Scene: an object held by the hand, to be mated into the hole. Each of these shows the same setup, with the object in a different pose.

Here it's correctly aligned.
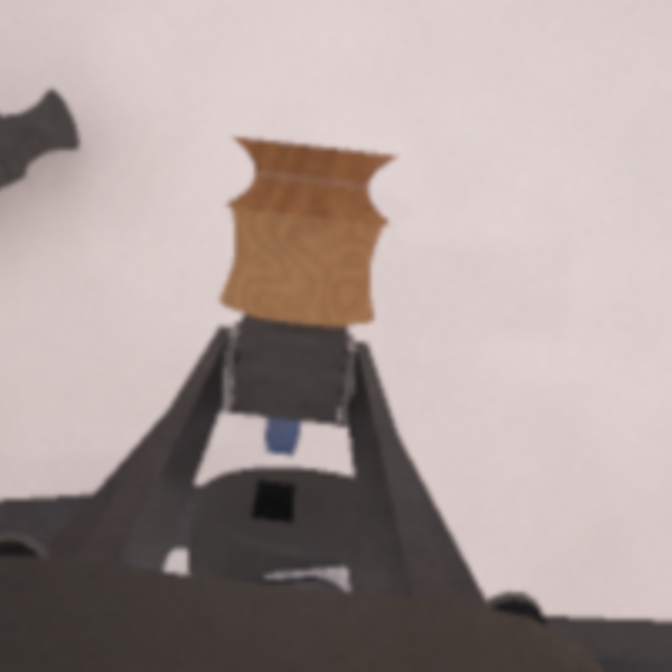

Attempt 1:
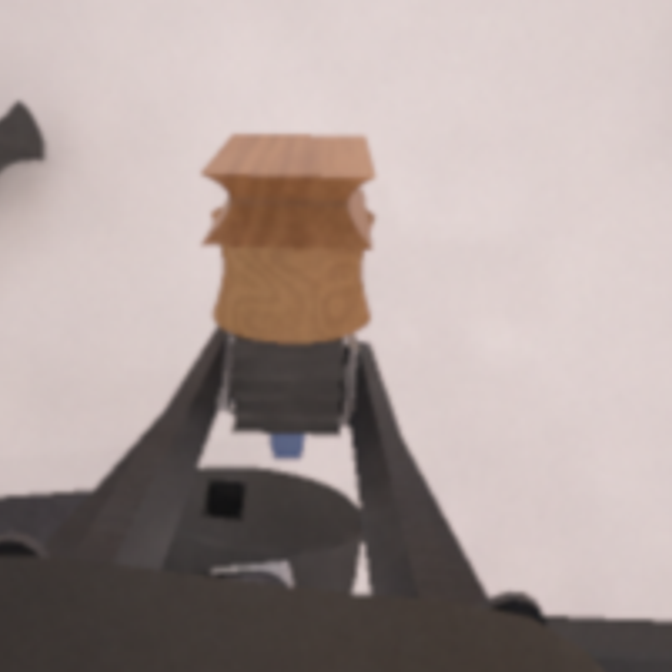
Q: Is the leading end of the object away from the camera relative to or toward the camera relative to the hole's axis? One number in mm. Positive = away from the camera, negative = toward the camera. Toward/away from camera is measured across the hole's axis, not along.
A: -8.1
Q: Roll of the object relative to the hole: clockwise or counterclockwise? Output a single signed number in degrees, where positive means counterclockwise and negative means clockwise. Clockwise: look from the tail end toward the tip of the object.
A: -2
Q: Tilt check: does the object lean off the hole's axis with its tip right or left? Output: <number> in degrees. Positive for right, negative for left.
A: 5
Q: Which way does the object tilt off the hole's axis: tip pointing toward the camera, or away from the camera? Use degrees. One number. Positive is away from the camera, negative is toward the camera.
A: 9

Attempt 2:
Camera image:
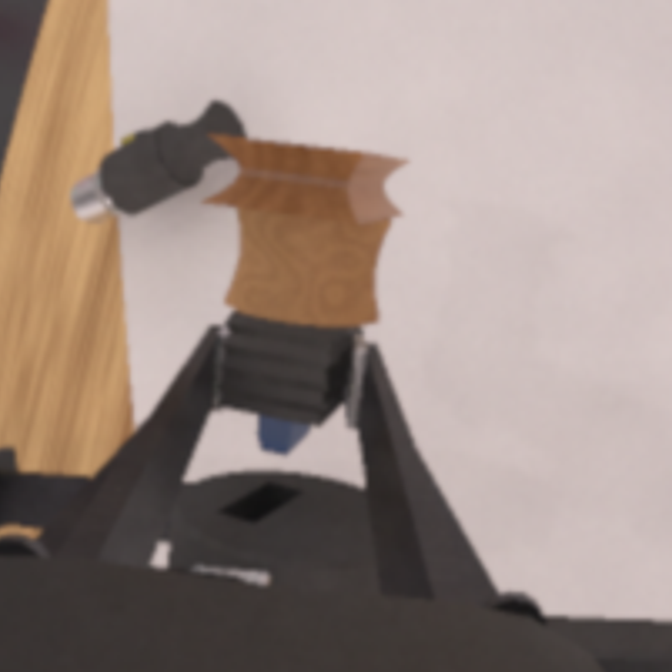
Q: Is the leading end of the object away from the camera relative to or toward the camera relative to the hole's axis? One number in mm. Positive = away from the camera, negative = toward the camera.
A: 6.3
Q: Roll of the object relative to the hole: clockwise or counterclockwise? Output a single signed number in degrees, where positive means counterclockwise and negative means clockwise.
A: 10
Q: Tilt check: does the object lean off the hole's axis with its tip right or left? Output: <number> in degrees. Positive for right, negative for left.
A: 0
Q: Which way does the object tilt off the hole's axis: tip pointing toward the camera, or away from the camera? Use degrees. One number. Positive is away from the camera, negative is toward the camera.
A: 0

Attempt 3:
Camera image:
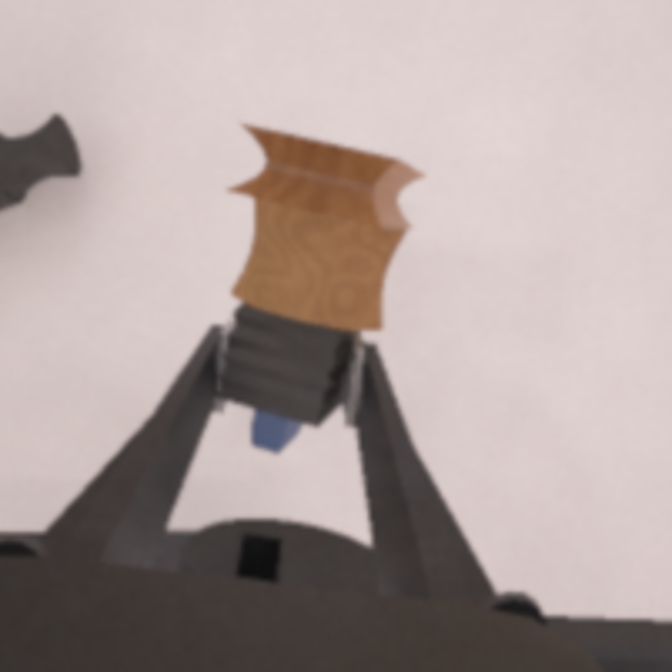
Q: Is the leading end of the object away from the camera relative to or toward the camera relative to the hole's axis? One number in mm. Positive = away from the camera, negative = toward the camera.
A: 2.2
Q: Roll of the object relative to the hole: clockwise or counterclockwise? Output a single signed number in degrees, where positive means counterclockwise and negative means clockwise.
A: -13
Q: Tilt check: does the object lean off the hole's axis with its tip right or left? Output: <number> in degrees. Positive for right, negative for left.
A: -4
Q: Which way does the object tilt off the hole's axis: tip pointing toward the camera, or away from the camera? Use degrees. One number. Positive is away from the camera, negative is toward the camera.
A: -1
